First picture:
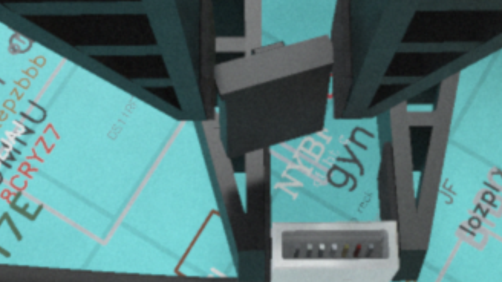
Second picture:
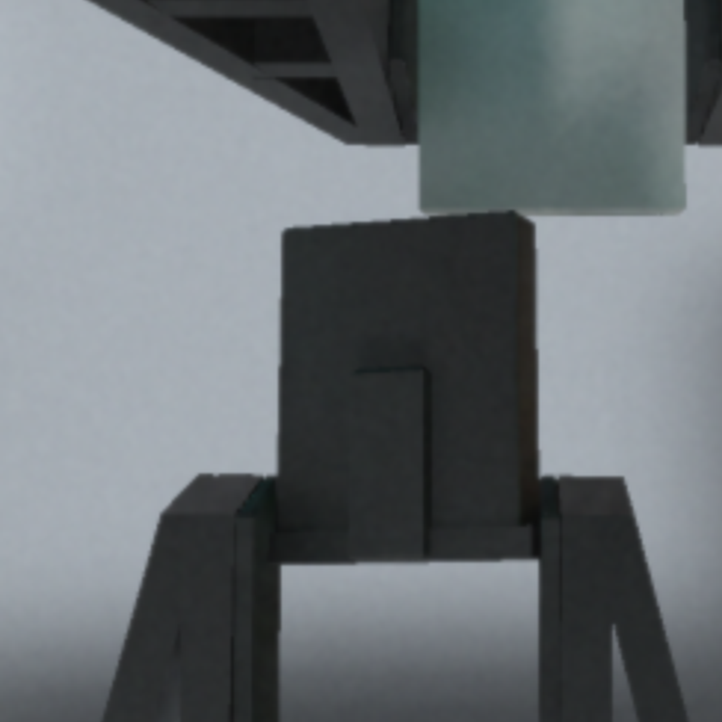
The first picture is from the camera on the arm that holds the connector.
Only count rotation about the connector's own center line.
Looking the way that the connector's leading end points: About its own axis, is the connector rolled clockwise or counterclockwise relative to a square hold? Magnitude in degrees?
counterclockwise, 18 deg
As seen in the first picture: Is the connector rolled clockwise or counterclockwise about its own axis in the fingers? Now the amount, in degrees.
counterclockwise, 18 deg
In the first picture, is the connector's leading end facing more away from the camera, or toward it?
away
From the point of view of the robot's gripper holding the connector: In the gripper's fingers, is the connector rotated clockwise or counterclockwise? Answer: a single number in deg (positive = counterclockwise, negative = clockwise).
18
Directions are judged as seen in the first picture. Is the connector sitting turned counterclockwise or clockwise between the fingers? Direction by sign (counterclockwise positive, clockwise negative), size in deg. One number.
18
